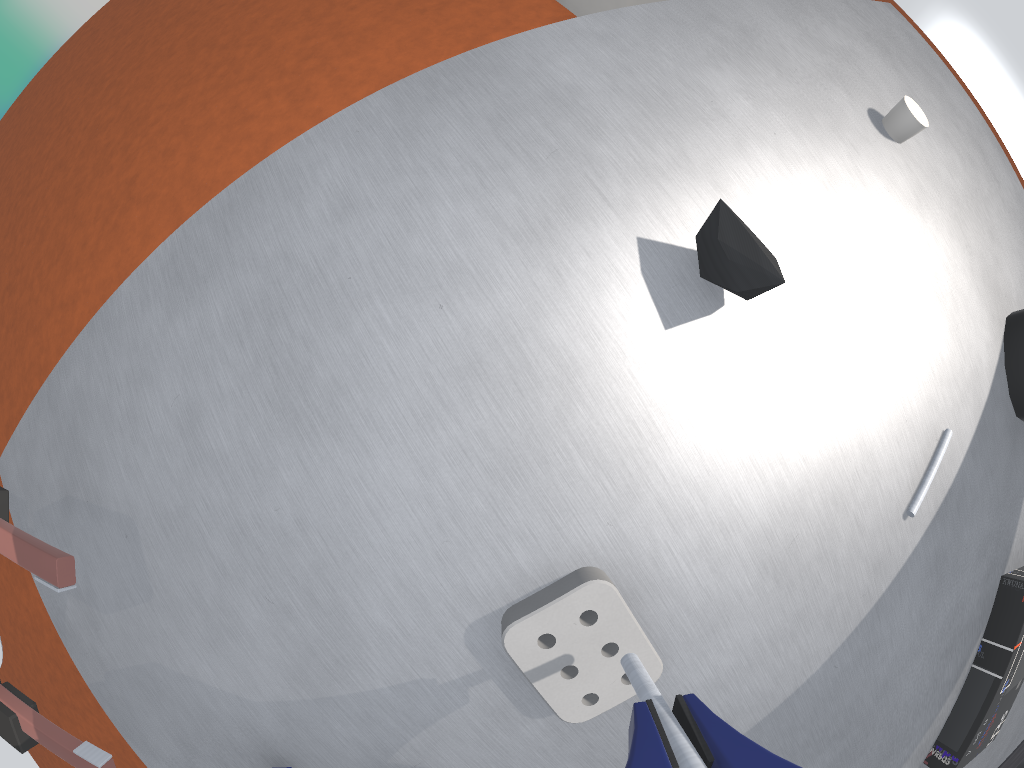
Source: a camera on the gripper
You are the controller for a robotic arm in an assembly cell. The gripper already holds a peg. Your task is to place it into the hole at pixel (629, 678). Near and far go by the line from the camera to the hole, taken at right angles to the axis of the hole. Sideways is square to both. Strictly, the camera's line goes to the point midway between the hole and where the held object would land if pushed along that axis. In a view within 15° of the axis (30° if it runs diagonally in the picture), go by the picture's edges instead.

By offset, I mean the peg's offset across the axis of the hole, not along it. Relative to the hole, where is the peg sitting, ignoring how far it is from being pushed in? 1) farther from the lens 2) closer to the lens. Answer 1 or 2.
2
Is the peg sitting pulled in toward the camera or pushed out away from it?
Pulled in toward the camera, 18 mm.
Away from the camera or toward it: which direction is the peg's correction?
Away from the camera.
